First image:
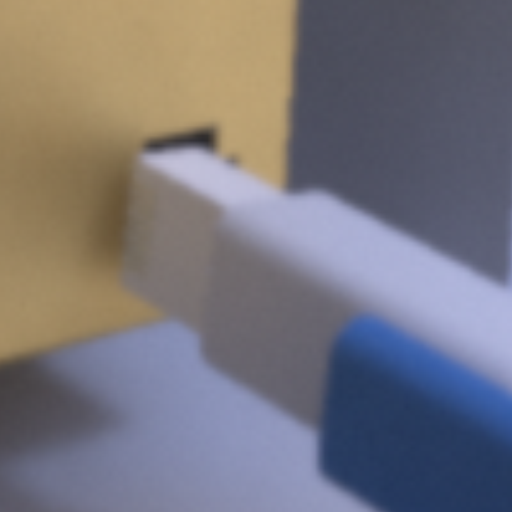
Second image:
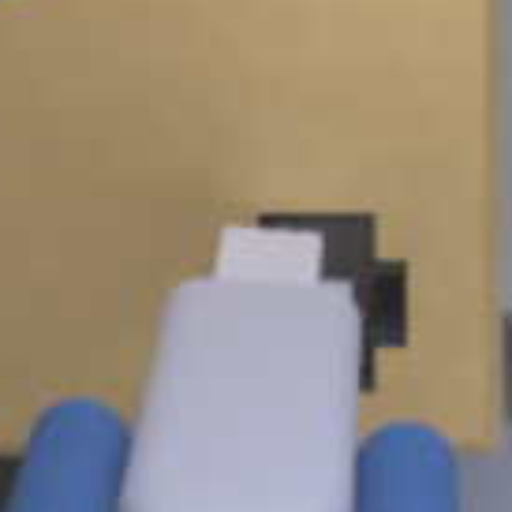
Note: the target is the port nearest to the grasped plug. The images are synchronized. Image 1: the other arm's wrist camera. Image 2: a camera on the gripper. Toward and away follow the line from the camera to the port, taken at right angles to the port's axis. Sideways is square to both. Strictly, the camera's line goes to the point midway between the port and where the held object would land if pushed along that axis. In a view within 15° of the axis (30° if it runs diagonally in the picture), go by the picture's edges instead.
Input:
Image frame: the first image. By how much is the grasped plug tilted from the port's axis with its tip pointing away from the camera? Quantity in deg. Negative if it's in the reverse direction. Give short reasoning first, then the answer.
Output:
If it were straight, the grasped plug would be seen about 42° from end-on
It's seen about 42° from end-on
Its rear end leans 42 - 42 = 0°
Final answer: 0
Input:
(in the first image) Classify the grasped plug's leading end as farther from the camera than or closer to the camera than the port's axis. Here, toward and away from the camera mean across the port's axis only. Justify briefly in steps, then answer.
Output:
The first image: tip at [157, 215], port at [177, 203]
The second image: tip at [268, 309], port at [317, 304]
Let g be the gap along the axis, d the offset away from the first image's camera, and s the offset downward in the first image
s ≈ 1.7 mm
In the first image it looks -0.9 mm out along the axis: 0.67 g + 0.75 d = -0.9
In the second image it looks -3.3 mm across the axis (right is positive): 0.87 d - 0.49 s = -3.3
Solving: g = 1.8 mm, d = -2.8 mm
Final answer: closer
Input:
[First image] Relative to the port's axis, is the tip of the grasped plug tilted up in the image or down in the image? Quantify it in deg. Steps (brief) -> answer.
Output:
Tip at [157, 215]
20 mm back along its center line: [301, 298]
If it were straight, that would be at [301, 298]
The difference has a component of 0.0 px up in the image
At about 12.69 px/mm, that's 0.0 / 12.69 = 0.0 mm
Its rear end leans asin(0.0 / 20) = 0° that way
Final answer: 0°
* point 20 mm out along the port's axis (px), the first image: [320, 284]
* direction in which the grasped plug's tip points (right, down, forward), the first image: [-0.65, -0.23, 0.73]
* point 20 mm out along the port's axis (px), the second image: [309, 404]
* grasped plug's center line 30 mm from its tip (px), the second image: [246, 470]
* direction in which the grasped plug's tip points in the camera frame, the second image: [-0.04, -0.35, 0.94]
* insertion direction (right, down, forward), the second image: [-0.04, -0.35, 0.94]
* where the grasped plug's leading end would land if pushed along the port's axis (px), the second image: [269, 301]
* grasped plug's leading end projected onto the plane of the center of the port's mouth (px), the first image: [145, 208]
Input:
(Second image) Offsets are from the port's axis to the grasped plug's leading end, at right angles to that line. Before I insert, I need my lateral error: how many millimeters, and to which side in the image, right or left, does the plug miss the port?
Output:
3.3 mm, left
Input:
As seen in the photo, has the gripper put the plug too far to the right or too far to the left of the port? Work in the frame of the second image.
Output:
It has put it too far to the left.
